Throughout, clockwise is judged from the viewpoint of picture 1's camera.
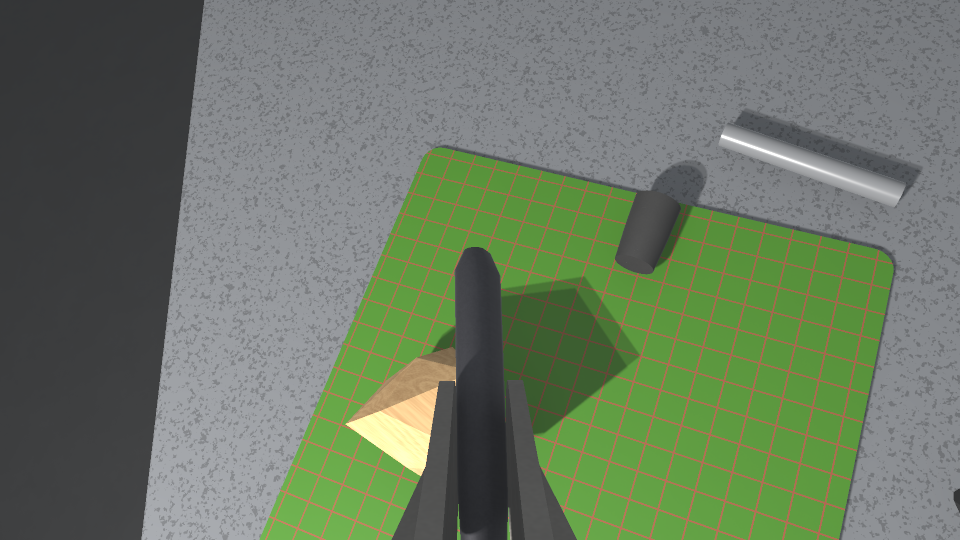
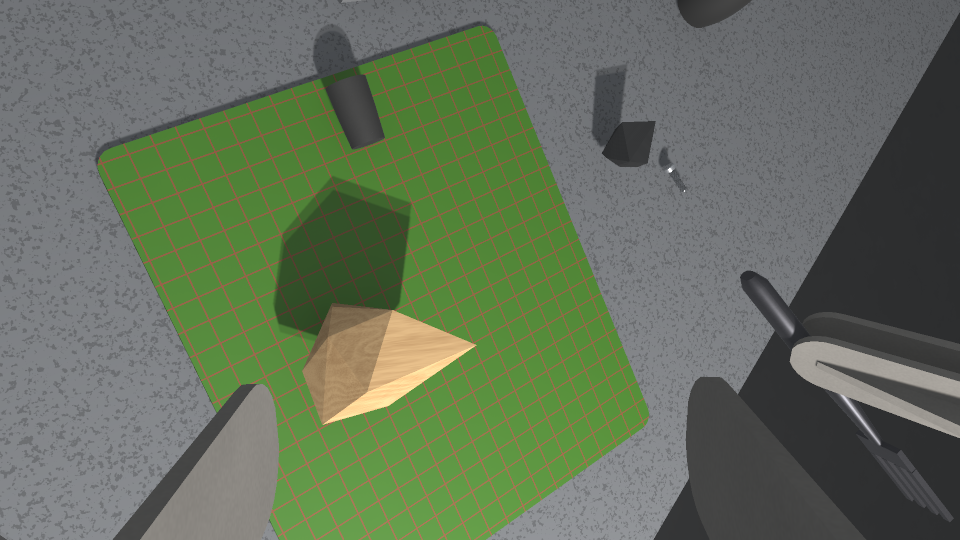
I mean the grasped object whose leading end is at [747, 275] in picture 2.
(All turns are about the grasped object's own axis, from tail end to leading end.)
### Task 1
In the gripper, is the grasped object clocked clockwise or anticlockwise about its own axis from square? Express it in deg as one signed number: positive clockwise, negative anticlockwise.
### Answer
-27.3

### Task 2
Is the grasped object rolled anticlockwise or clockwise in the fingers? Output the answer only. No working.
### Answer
anticlockwise
